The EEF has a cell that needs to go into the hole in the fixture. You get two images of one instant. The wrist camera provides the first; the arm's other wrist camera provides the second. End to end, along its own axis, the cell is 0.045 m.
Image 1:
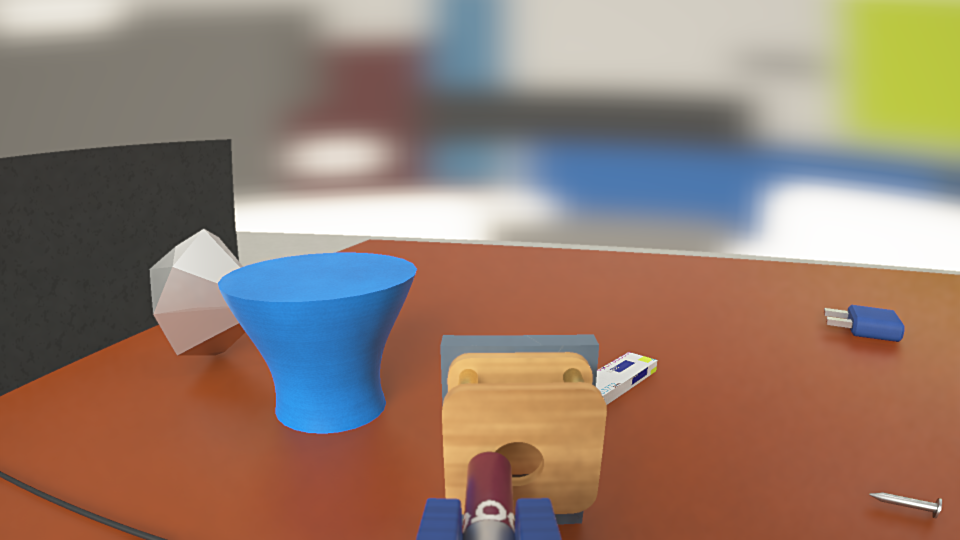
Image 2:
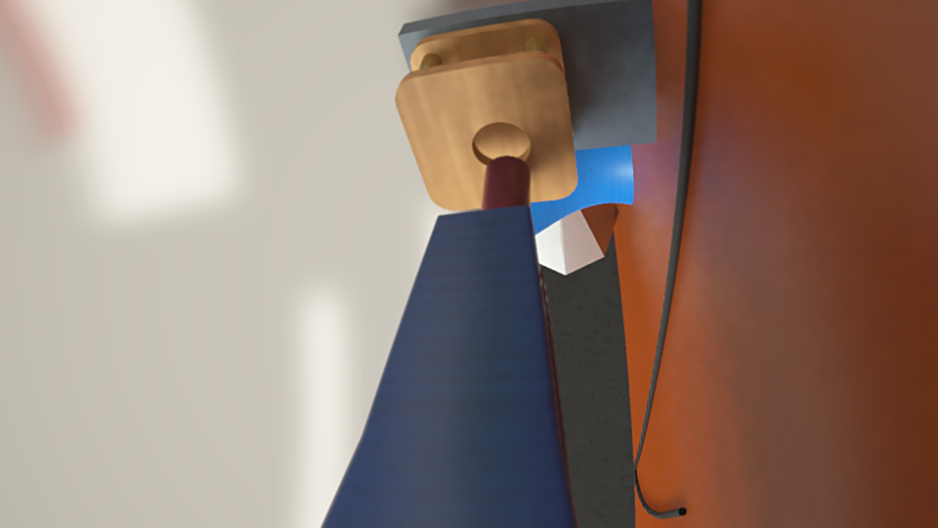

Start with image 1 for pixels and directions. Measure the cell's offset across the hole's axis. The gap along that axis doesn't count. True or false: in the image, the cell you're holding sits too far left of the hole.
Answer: True
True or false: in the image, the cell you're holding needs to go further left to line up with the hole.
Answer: False
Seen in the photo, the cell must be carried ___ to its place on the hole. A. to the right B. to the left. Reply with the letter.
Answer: A
